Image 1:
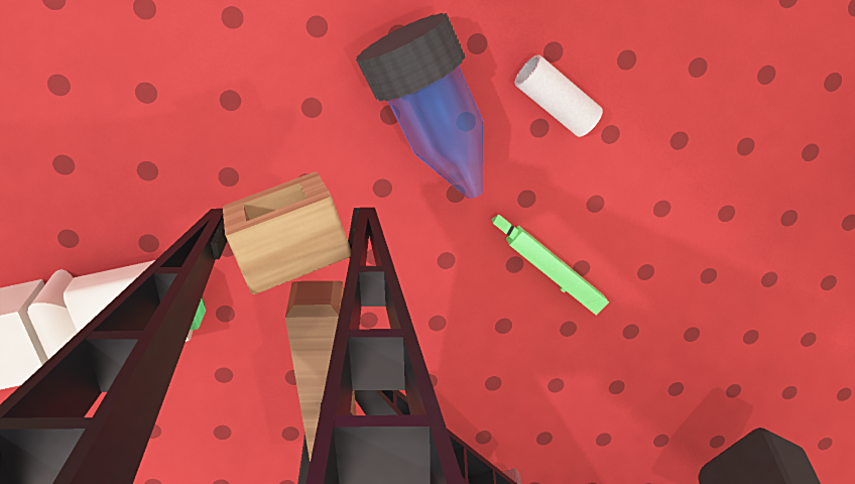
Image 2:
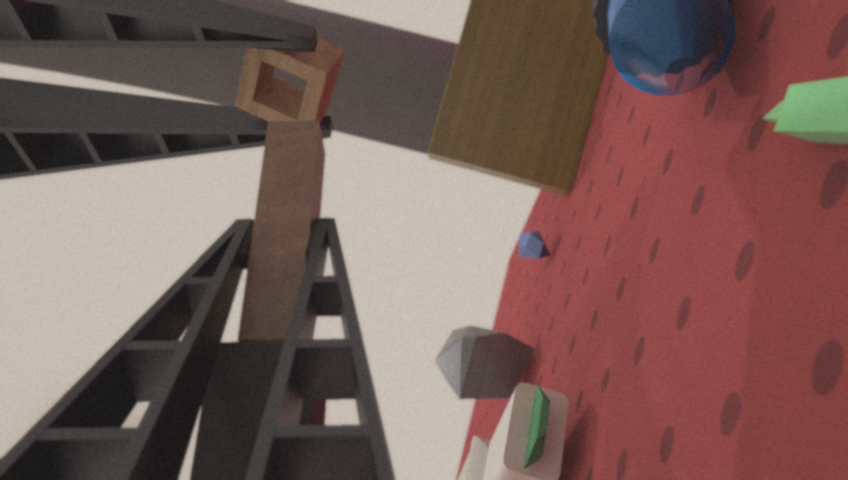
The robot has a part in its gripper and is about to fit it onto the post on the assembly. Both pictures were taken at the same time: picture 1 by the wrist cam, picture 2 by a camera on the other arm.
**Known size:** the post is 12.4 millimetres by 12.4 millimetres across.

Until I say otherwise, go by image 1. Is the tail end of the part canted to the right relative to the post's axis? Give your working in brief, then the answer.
Leading end at x=297, y=258
10 mm back along its center line: x=280, y=216
If it were straight, that would be at x=291, y=220
The difference has a component of 10.6 px to the left
At about 4.86 px/mm, that's 10.6 / 4.86 = 2.2 mm
Its tail end leans asin(2.2 / 10) = 13° that way, so its leading end points to the right
Final answer: no

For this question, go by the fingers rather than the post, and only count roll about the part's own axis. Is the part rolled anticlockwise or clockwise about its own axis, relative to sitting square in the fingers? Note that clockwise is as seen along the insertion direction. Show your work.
Across its leading end, its midline runs from x=248, y=277 to x=344, y=239
Square in the fingers, that would run from x=249, y=271 to x=345, y=244
So it's rolled about 16° anticlockwise
Final answer: anticlockwise

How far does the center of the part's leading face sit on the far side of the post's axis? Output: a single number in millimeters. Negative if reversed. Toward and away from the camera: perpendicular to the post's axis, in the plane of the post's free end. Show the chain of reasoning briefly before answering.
Image 1: leading end at x=297, y=258, post at x=313, y=292
Image 2: leading end at x=279, y=90, post at x=298, y=131
Let g be the gap along the axis, d the offset away from image 1's camera, and s the offset to the right in image 1
s ≈ -2.6 mm
In image 1 it looks 7.9 mm out along the axis: 0.75 g + 0.66 d + 0.01 s = 7.9
In image 2 it looks -5.9 mm across the axis (right is positive): 1.0 d - 0.01 s = -5.9
Solving: g = 15.8 mm, d = -5.9 mm
Final answer: -5.9

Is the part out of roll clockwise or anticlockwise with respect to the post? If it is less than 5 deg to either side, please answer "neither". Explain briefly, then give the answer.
Across its leading end, its midline runs from x=248, y=277 to x=344, y=239
Matched to the post, that would run from x=249, y=270 to x=345, y=245
So it's rolled about 18° anticlockwise
Final answer: anticlockwise

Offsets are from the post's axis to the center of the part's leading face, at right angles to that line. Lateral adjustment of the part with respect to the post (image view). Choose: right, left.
Right

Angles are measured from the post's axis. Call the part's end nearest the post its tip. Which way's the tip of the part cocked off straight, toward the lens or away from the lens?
Toward

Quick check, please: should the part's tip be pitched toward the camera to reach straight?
No
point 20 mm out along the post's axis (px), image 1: x=304, y=224
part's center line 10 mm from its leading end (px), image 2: x=293, y=73
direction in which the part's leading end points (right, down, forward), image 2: [-0.24, 0.62, -0.75]
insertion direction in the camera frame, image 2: [0.01, 0.83, -0.56]
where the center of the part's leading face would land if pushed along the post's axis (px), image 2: x=273, y=136
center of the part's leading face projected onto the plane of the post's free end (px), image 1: x=305, y=311

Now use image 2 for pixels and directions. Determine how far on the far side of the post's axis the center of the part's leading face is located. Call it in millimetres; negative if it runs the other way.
2.8

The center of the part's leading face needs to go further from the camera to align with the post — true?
no
